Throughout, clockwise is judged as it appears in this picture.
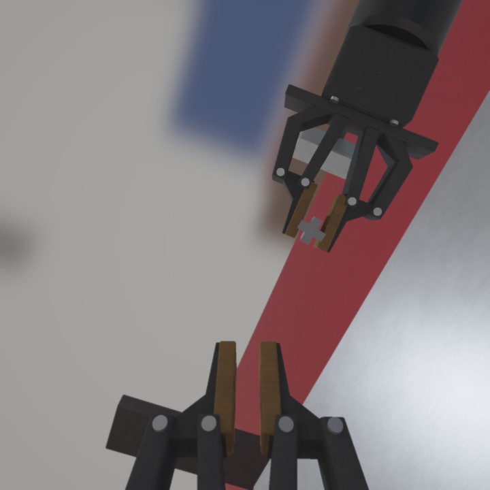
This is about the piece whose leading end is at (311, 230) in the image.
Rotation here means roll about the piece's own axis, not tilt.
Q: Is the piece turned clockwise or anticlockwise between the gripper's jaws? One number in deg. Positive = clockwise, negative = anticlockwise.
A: 8

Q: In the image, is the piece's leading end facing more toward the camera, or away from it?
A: toward

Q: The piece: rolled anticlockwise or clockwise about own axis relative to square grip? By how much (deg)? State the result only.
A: clockwise, 8°
